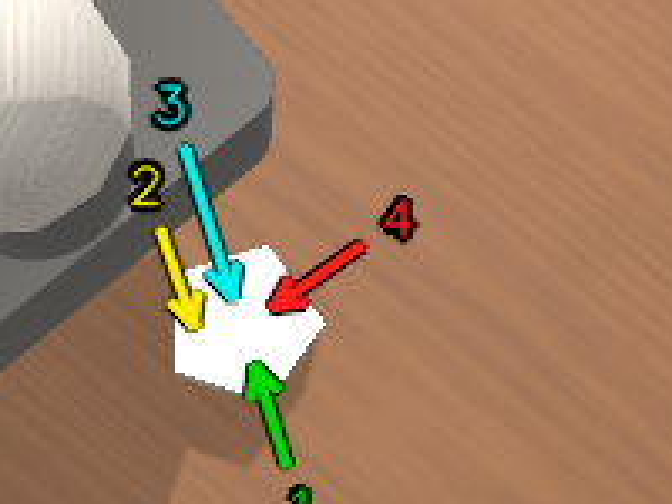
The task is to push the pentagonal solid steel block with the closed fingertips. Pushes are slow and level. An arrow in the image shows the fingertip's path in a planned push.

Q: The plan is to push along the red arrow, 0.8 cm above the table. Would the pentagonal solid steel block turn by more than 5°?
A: No
